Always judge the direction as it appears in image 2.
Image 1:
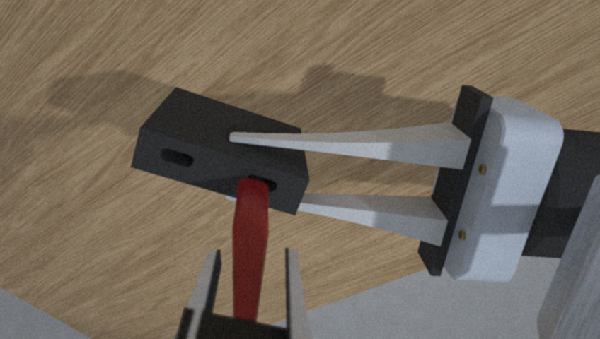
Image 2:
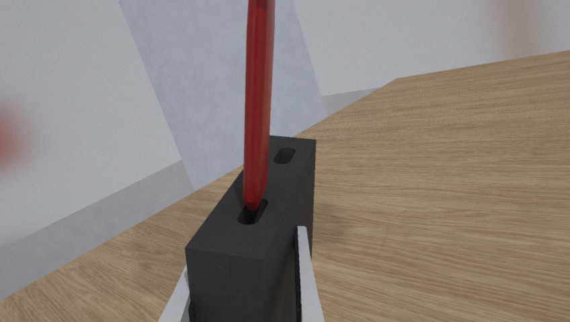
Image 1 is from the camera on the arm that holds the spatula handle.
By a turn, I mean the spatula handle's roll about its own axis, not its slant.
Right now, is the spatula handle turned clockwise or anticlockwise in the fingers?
Clockwise
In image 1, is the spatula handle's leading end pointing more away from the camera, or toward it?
Away
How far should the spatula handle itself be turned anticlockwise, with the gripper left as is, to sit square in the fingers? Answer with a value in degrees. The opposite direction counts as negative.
18
